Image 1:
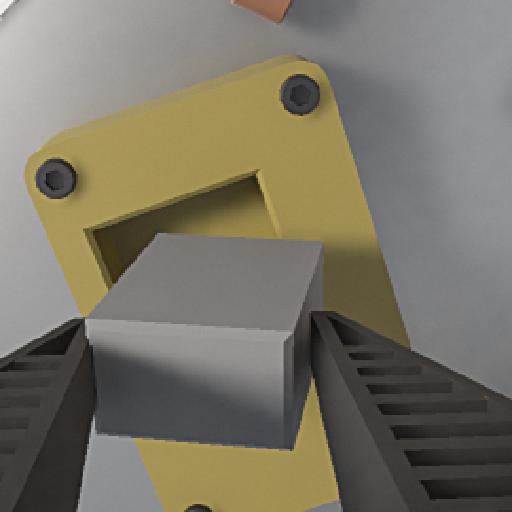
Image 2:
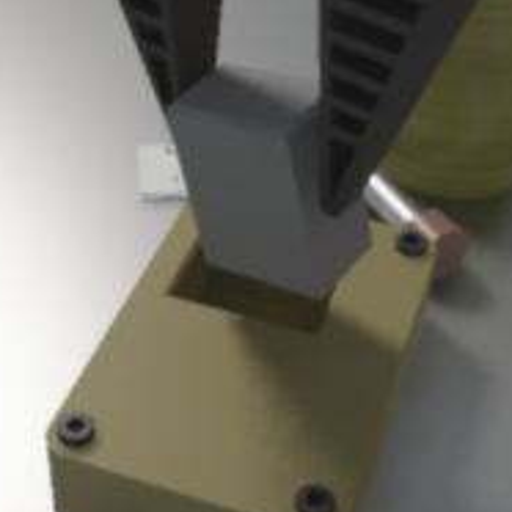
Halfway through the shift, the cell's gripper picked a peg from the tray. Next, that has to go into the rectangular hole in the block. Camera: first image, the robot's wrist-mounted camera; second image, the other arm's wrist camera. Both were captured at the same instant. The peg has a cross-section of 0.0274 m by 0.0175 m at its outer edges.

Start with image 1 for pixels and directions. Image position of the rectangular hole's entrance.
(193,258)
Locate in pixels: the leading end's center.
(242,284)
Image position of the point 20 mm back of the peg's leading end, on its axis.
(216,334)
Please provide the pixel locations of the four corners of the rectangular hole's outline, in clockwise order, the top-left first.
(90,232), (256,175), (293,283), (133,337)
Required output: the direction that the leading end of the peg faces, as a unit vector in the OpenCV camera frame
[0.16, -0.37, 0.91]
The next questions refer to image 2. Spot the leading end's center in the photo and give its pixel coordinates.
(289,258)
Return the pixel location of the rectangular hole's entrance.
(258,279)
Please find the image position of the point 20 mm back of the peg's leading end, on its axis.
(270,173)
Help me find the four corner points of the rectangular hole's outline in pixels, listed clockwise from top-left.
(205,231), (344,265), (316,332), (169,292)
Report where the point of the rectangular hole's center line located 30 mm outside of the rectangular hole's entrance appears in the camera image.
(264,160)
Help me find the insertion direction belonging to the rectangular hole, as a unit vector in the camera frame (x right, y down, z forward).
[-0.01, 0.77, 0.64]
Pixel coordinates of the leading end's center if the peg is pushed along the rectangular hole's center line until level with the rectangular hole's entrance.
(286,301)
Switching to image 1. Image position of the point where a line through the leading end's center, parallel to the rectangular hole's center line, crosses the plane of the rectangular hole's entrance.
(240,266)
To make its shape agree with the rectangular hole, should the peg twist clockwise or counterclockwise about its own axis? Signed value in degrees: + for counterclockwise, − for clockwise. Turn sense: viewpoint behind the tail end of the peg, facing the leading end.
18.4
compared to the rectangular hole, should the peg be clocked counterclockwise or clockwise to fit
counterclockwise
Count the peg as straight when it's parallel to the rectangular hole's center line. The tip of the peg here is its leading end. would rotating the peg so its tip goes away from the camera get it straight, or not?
yes
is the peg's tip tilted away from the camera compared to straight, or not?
no
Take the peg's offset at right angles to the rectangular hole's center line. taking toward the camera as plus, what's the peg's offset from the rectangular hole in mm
-1.8 mm
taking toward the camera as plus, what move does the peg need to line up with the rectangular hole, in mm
+1.8 mm
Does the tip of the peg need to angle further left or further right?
Further left
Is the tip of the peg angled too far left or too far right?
Too far right
